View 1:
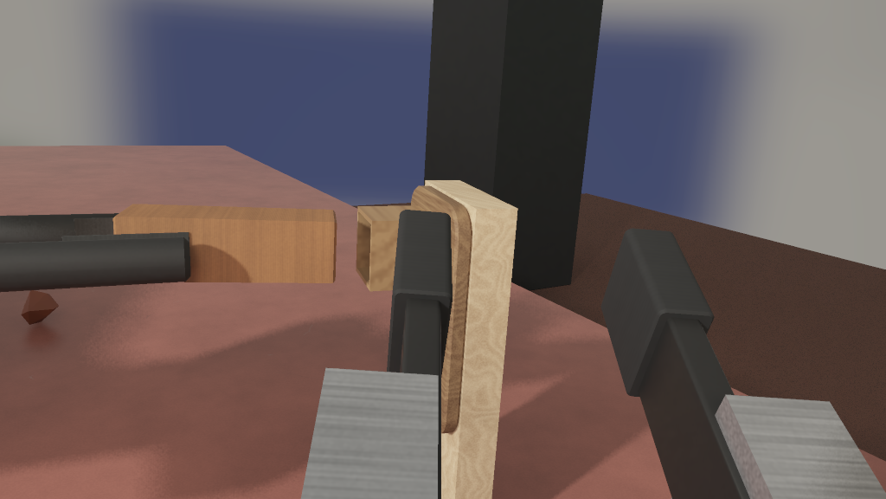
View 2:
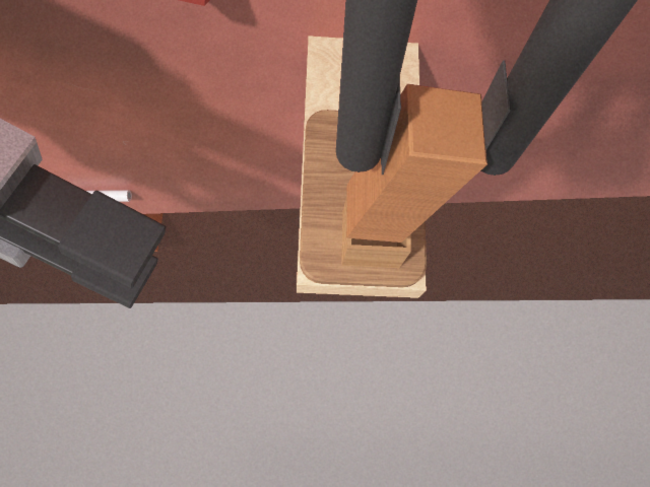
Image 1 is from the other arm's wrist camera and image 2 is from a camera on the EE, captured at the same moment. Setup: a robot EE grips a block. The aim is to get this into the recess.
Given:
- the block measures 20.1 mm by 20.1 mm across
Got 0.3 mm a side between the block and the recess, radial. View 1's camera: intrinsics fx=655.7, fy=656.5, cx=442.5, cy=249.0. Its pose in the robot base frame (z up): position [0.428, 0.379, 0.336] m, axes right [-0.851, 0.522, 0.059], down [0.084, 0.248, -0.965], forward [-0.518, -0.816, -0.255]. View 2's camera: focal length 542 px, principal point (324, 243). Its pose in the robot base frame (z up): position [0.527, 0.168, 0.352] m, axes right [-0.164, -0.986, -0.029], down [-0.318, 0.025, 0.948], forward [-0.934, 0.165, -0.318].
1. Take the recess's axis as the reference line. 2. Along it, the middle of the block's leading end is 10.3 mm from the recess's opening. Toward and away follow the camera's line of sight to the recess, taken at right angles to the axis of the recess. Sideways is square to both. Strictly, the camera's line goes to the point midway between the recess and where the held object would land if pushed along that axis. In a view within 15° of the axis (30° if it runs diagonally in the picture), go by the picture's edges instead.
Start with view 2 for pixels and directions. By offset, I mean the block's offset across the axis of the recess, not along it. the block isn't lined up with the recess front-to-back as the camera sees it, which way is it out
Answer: forward, toward the camera

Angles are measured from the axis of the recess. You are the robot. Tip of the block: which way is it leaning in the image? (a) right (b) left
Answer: b

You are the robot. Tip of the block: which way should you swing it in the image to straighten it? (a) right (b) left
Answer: a
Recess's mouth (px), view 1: (363, 247)
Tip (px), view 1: (335, 245)
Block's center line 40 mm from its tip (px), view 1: (208, 242)
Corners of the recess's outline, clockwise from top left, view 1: (358, 211), (371, 224), (369, 285), (356, 267)
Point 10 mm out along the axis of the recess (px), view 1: (334, 248)
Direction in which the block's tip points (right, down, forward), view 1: [0.98, 0.02, 0.20]
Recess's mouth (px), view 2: (379, 220)
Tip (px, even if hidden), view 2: (373, 214)
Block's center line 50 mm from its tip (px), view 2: (424, 150)
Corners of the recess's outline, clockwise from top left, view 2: (352, 193), (405, 196), (406, 247), (351, 244)
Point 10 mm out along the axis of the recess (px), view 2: (383, 210)
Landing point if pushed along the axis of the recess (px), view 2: (369, 224)
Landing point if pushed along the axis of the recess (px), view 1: (366, 244)

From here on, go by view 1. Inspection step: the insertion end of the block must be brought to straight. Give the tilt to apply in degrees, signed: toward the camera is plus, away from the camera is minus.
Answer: -7°

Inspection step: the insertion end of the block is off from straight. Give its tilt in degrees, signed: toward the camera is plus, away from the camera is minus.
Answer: 7°
